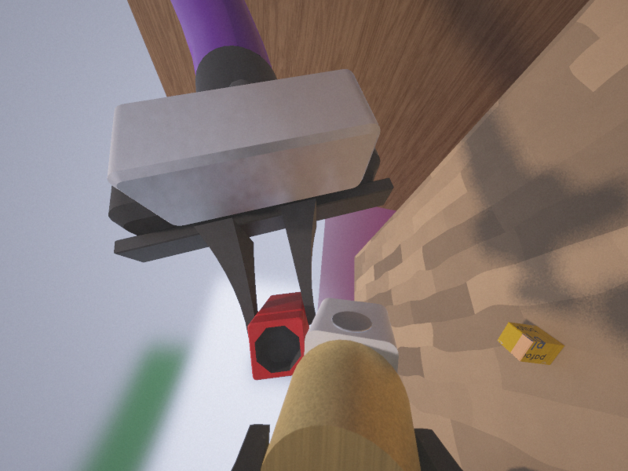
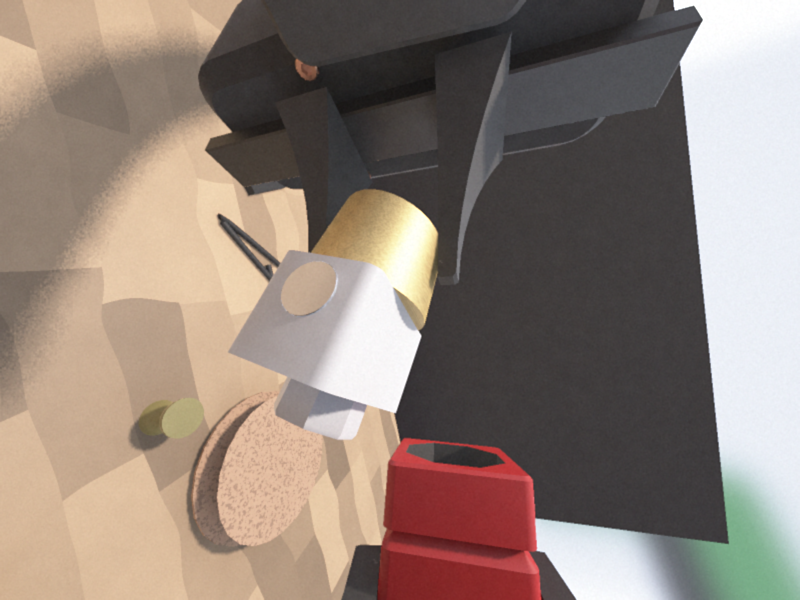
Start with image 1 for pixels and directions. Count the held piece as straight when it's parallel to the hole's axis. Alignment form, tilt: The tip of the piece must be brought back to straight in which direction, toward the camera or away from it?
The tip must be brought back 7° away from the camera.

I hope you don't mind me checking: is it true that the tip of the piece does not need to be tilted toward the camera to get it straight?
Yes

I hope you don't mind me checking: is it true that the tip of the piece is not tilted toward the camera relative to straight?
No

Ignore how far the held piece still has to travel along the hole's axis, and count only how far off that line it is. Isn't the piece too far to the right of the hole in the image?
Yes

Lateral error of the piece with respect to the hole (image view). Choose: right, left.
Right

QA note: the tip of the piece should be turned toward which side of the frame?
Left

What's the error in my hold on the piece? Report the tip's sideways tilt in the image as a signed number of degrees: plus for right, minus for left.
14°

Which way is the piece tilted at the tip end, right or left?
Right

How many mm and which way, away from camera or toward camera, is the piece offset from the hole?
1.8 mm toward the camera.

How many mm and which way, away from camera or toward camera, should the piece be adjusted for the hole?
1.8 mm away from the camera.

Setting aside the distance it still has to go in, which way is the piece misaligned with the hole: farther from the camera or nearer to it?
Nearer
